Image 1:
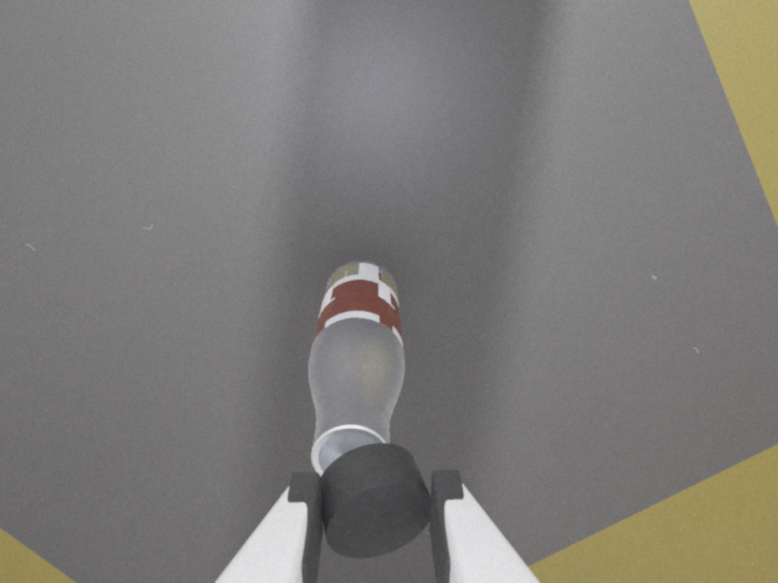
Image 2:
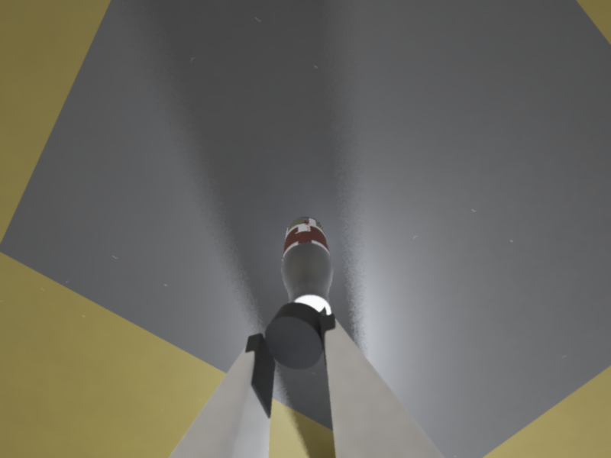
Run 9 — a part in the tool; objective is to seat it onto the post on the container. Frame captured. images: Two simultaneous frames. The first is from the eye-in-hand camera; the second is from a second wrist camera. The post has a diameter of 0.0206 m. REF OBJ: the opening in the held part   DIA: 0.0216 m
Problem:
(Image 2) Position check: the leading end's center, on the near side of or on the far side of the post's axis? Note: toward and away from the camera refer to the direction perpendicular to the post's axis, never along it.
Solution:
far side
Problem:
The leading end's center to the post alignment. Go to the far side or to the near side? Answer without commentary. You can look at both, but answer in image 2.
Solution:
near side
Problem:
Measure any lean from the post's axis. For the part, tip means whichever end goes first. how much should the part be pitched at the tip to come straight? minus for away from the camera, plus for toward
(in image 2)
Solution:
+4°
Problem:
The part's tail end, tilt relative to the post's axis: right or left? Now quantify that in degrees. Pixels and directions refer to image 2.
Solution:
left, 17°
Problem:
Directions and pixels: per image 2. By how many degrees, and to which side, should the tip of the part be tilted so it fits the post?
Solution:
17° to the left
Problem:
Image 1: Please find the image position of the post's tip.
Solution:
[350, 458]
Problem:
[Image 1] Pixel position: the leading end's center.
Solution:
[367, 479]
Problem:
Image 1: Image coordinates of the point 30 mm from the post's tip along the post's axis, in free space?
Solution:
[344, 559]
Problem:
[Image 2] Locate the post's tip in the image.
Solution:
[309, 313]
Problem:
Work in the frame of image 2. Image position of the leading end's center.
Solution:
[300, 326]
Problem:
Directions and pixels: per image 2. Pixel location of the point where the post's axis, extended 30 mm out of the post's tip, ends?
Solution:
[312, 362]
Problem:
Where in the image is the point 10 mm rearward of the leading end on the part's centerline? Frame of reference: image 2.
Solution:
[294, 340]
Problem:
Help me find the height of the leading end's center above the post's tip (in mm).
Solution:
7.5 mm
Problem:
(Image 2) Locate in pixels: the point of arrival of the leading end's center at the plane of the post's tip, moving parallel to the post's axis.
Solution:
[300, 316]
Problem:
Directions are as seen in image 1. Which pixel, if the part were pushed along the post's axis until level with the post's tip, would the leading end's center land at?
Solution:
[368, 458]
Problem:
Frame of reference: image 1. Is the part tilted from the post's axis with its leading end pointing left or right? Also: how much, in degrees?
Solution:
left, 15°
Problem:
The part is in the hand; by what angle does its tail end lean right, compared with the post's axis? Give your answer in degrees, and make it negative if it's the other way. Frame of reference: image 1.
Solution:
15
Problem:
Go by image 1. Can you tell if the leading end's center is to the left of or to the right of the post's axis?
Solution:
right
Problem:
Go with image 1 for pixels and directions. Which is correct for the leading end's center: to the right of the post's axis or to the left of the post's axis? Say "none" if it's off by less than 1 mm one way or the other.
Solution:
right
